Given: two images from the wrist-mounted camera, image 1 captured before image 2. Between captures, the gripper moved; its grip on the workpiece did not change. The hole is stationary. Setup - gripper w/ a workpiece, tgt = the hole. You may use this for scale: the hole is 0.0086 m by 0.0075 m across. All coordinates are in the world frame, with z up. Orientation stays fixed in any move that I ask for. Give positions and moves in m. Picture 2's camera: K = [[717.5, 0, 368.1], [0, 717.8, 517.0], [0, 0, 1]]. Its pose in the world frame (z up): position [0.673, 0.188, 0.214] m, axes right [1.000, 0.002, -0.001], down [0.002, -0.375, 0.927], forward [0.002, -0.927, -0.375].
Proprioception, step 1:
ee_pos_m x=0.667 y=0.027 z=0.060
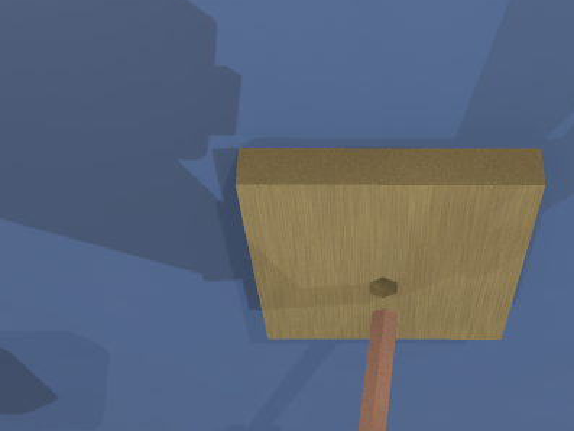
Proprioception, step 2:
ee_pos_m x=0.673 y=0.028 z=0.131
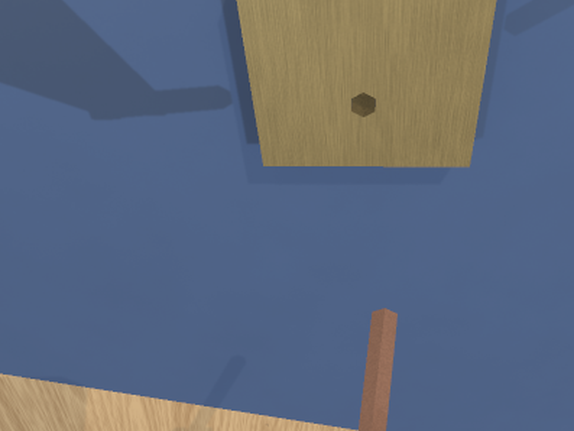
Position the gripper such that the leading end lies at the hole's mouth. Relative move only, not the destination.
x=-0.006 y=0.001 z=-0.079
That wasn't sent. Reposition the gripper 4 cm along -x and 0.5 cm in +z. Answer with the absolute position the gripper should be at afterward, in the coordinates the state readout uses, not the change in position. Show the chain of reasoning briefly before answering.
Now at x=0.673 y=0.028 z=0.131
Move by x=-0.040 y=0.000 z=0.005
x: 0.673 - 0.040 = 0.633
y: 0.028 + 0.000 = 0.028
z: 0.131 + 0.005 = 0.136
=> x=0.633 y=0.028 z=0.136
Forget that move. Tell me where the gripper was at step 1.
x=0.667 y=0.027 z=0.060
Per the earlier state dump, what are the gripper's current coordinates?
x=0.673 y=0.028 z=0.131
